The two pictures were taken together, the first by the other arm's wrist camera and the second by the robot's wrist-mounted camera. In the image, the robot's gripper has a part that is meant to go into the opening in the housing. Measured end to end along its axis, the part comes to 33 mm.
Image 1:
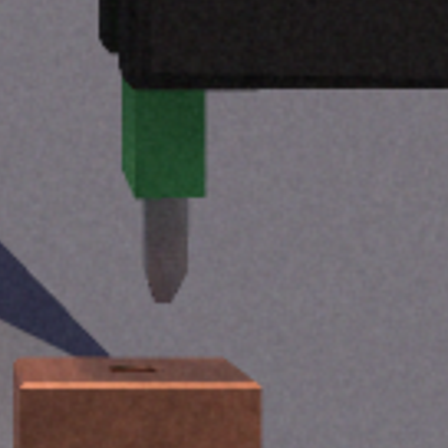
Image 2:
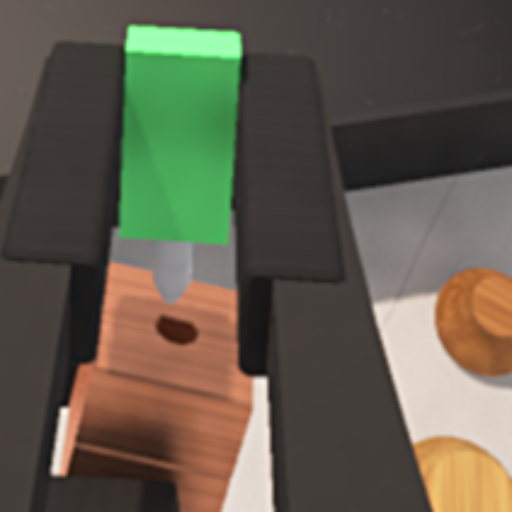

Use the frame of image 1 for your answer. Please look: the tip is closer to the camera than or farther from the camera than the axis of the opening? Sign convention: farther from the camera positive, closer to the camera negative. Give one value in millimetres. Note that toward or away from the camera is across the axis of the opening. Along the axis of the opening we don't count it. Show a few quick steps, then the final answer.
Image 1: tip at (160, 300), opening at (130, 369)
Image 2: tip at (170, 297), opening at (176, 327)
Let g be the gap along the axis, d the offset away from image 1's camera, and s the offset to the right in image 1
s ≈ 2.4 mm
In image 1 it looks 5.5 mm out along the axis: 0.99 g + 0.11 d = 5.5
In image 2 it looks -1.6 mm across the axis (right is positive): 1.0 d + 0.06 s = -1.6
Solving: g = 5.7 mm, d = -1.7 mm
So: -1.7

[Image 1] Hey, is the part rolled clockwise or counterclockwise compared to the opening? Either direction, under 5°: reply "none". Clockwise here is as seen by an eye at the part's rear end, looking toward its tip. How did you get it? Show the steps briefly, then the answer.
Across its tip, its midline runs from (151, 300) to (169, 300)
Matched to the opening, that would run from (151, 300) to (169, 300)
So it's rolled about 0°
So: none

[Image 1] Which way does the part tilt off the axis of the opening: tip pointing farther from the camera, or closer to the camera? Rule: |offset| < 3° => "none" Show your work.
If it were straight, the part would be seen about 86° from end-on
It's seen about 75° from end-on
Its rear end leans 86 - 75 = 11° closer to the camera, so its tip points farther from the camera
So: farther
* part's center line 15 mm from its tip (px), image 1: (162, 114)
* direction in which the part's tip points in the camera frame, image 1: [-0.01, 0.99, 0.15]
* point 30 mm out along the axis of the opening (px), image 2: (238, 111)
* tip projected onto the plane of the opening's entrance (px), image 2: (159, 337)
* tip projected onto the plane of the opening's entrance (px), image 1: (160, 371)
